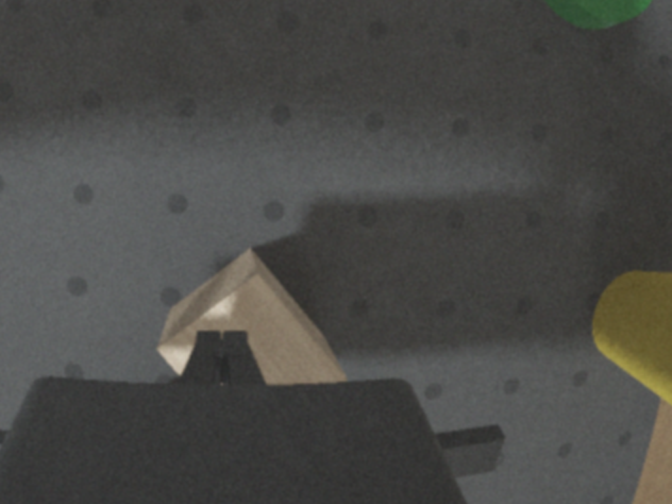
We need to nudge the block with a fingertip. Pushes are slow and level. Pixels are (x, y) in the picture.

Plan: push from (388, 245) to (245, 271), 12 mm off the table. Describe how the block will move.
It slides, and turns counterclockwise by about 40° (seen from above).

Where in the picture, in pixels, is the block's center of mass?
(250, 342)

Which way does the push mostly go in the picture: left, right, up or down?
left
